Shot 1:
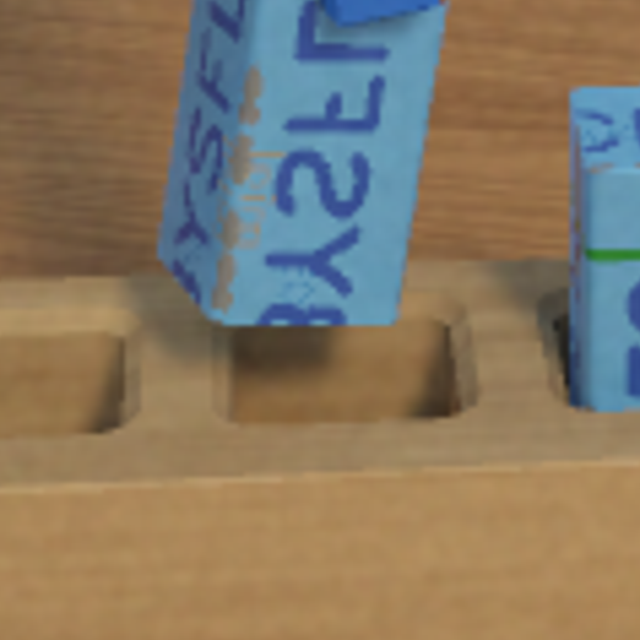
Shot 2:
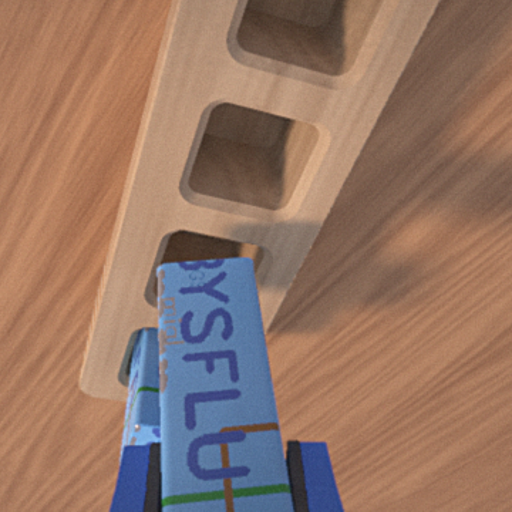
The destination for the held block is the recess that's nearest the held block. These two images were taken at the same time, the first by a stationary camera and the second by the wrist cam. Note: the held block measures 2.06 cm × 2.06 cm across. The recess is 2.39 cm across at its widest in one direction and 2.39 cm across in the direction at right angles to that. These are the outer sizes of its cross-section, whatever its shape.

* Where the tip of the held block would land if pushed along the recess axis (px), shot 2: (205, 256)

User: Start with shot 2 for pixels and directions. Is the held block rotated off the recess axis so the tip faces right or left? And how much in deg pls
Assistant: Left, 4.0 degrees
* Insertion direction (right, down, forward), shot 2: [-0.03, -0.58, 0.82]
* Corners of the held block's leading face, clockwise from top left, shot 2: (156, 263), (253, 255), (249, 305), (163, 312)
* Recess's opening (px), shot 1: (342, 357)
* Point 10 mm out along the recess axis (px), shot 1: (340, 272)
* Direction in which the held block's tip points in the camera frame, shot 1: [-0.15, 0.96, 0.22]
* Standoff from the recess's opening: 10 mm
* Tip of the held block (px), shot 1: (275, 289)

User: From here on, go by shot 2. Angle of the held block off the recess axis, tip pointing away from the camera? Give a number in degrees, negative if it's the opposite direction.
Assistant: -11.5

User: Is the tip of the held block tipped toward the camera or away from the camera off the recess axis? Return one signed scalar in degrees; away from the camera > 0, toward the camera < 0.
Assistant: -11.5
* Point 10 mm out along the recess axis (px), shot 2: (207, 309)
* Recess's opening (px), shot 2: (207, 278)
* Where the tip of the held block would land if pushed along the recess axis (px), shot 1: (278, 370)
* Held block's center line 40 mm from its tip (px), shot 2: (223, 478)

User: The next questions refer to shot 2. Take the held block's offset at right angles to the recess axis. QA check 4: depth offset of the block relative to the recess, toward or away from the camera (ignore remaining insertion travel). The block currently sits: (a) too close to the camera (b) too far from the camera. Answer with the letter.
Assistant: a

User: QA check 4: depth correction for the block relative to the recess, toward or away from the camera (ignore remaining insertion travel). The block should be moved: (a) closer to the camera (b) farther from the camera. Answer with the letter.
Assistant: b
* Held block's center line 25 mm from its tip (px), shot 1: (309, 62)

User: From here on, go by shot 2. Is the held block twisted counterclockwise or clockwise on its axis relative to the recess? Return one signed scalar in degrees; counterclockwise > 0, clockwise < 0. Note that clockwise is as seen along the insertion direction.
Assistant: 17.6
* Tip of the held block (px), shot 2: (206, 285)
